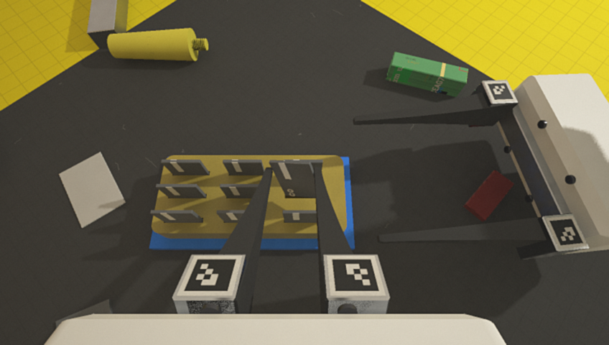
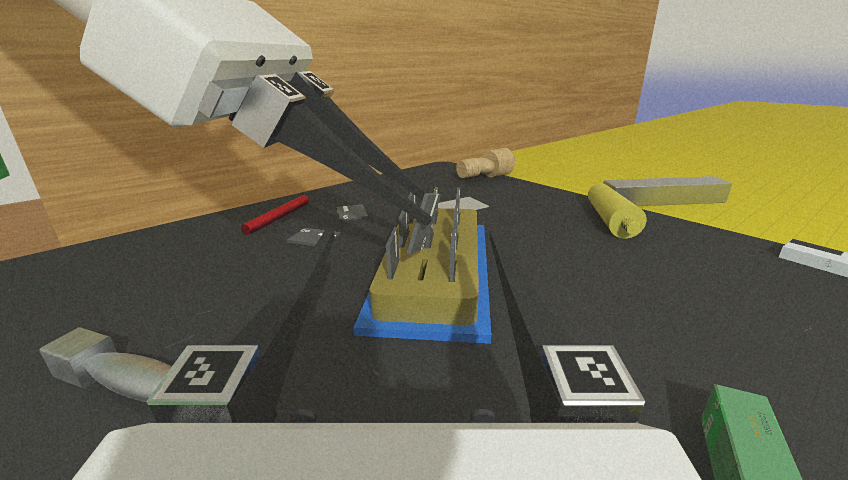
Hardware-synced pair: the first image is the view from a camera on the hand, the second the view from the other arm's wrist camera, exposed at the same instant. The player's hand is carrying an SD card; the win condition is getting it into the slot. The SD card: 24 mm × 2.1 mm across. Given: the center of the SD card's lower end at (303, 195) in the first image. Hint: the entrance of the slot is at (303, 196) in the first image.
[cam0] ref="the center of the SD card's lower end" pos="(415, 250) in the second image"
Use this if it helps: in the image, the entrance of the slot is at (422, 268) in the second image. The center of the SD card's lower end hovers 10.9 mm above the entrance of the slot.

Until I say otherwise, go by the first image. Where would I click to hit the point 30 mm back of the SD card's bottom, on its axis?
(290, 164)
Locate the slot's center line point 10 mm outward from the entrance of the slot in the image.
(303, 190)
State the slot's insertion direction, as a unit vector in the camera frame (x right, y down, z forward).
[0.00, 0.40, 0.92]
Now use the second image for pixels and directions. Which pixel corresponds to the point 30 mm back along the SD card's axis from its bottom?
(432, 197)
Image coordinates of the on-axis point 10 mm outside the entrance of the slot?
(422, 252)
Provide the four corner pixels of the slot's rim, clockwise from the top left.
(422, 258), (427, 258), (423, 280), (417, 280)
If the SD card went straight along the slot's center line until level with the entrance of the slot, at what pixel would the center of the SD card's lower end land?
(416, 268)
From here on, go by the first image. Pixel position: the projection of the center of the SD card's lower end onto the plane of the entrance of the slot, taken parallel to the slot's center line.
(303, 201)
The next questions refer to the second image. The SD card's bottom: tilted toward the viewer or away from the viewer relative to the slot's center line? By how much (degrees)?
Toward, 12°
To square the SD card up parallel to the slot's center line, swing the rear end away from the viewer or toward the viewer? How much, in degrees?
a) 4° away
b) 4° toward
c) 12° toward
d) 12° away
c
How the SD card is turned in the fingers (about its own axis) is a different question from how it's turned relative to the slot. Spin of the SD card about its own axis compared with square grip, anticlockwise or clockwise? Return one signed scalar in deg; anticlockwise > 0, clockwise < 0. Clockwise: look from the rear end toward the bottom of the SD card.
-16
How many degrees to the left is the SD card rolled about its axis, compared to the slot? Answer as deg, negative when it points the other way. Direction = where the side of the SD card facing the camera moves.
+14
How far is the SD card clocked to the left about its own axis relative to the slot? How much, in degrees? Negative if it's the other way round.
+14
